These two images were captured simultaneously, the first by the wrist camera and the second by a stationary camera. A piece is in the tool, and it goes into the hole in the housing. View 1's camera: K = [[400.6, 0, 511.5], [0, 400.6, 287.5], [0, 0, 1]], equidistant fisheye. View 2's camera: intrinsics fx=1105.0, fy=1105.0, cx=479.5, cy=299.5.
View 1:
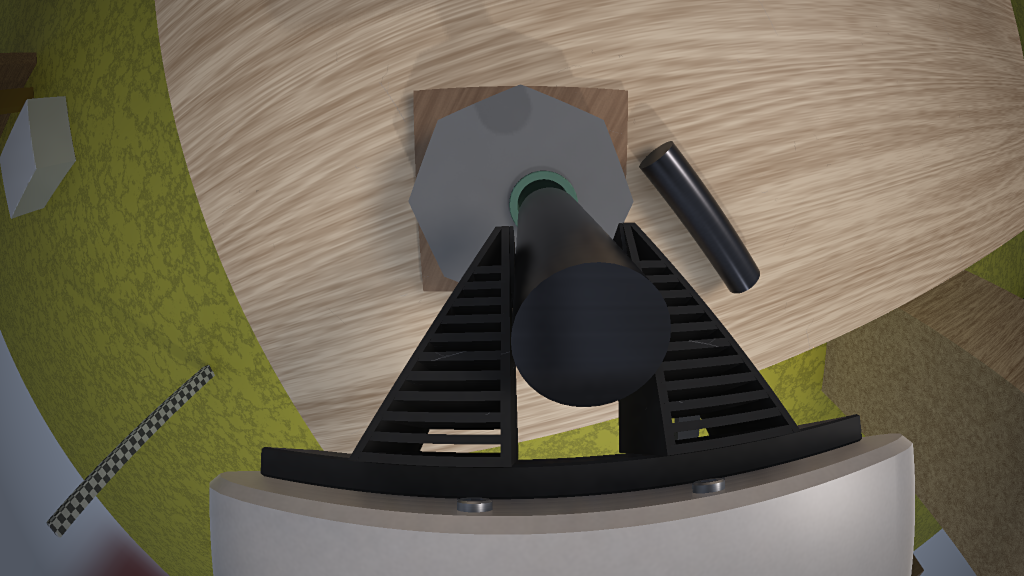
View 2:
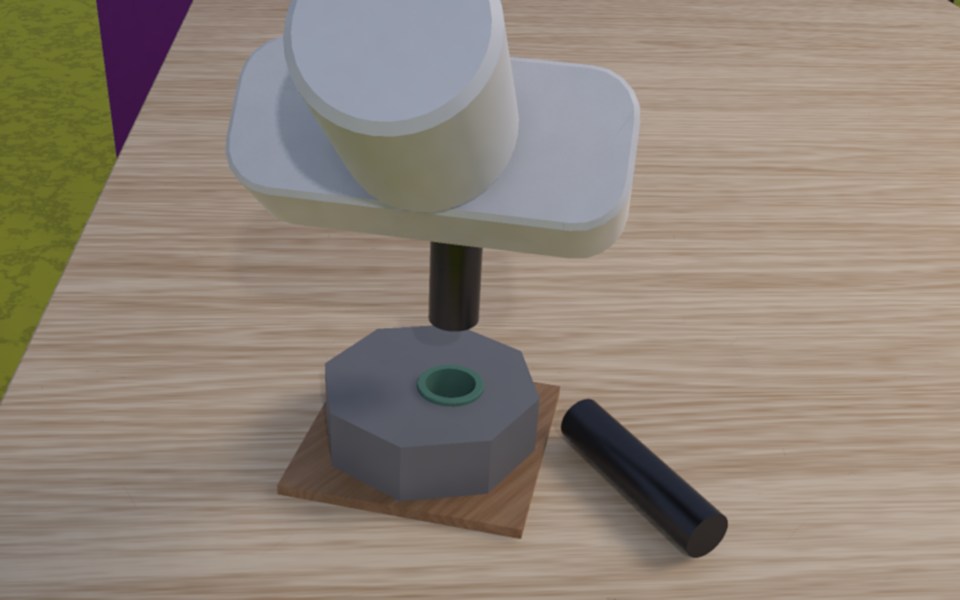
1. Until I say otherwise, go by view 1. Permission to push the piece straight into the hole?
Yes. It's lined up and straight, so slide it straight in.

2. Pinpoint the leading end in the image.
[549, 219]

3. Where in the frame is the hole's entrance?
[543, 205]

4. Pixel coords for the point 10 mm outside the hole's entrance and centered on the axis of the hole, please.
[545, 208]

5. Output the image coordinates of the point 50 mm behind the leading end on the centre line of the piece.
[564, 258]

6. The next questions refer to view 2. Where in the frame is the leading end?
[453, 318]

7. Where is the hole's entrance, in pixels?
[450, 382]

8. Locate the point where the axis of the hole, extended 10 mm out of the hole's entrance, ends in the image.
[451, 364]

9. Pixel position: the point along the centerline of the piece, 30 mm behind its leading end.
[456, 257]

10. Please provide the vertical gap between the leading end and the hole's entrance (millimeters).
34.3 mm

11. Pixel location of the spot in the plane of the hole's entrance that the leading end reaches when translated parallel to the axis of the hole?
[451, 382]

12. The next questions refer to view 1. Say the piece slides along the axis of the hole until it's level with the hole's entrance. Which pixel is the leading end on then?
[544, 204]

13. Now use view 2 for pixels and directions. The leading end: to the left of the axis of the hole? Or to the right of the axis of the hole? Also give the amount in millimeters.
right, 0.2 mm
